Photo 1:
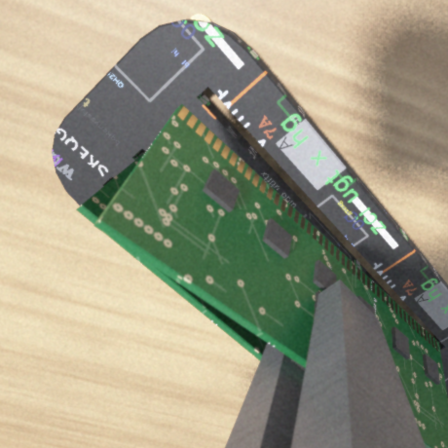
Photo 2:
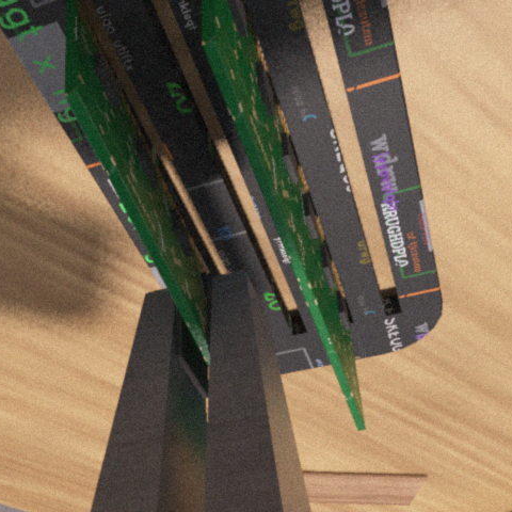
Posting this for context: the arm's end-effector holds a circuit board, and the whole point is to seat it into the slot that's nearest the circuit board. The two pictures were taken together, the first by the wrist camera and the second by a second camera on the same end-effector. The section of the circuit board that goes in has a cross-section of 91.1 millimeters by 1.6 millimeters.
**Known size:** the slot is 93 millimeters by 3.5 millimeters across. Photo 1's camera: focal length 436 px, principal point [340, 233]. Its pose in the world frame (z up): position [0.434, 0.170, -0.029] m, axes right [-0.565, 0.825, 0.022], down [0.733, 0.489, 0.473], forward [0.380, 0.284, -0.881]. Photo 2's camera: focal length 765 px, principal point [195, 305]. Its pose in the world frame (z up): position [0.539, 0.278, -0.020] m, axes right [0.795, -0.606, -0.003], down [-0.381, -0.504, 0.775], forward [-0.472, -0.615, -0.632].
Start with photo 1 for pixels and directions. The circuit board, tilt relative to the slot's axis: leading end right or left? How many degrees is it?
3.7° right
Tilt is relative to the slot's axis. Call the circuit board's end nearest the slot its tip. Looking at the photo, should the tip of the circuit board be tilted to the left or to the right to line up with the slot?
To the left.
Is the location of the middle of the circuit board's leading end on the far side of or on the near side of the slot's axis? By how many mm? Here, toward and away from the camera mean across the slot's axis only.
1.5 mm to the near side
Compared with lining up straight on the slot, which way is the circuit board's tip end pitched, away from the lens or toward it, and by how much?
Toward the lens, 13.2°
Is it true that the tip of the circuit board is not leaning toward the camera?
No
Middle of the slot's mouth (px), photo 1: [340, 242]
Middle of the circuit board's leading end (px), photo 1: [336, 250]
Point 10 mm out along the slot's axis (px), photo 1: [341, 263]
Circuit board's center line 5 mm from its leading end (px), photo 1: [335, 266]
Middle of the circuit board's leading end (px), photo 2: [186, 236]
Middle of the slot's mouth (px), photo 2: [183, 203]
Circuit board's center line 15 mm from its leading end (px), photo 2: [196, 286]
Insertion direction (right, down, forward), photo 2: [0.00, -0.78, 0.63]
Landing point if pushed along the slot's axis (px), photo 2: [186, 210]
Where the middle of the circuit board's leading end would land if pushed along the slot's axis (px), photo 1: [336, 237]
